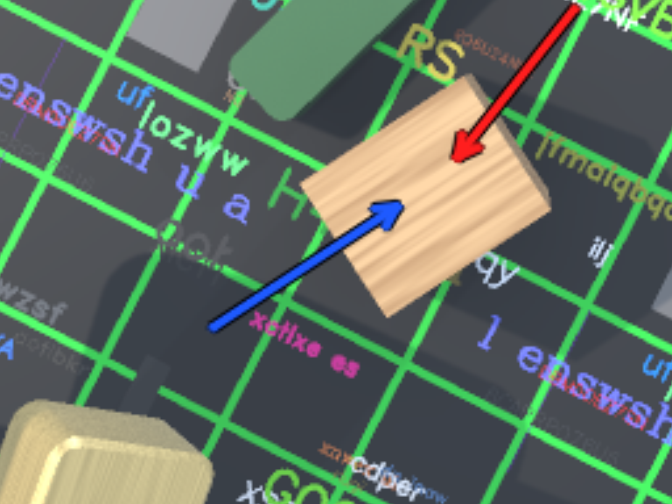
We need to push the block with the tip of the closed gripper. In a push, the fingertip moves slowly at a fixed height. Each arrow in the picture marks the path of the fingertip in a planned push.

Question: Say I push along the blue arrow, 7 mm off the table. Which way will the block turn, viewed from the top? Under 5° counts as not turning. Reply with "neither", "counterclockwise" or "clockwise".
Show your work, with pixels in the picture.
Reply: The push goes from [212, 327] to [397, 206].
In the picture, it goes mostly right.
The center of mass is at [432, 187]. Projected to the push's height, it's at [436, 181].
The push's line passes through the center of mass.
Pushing right, through the center of mass, slides it with almost no turn.
Answer: neither
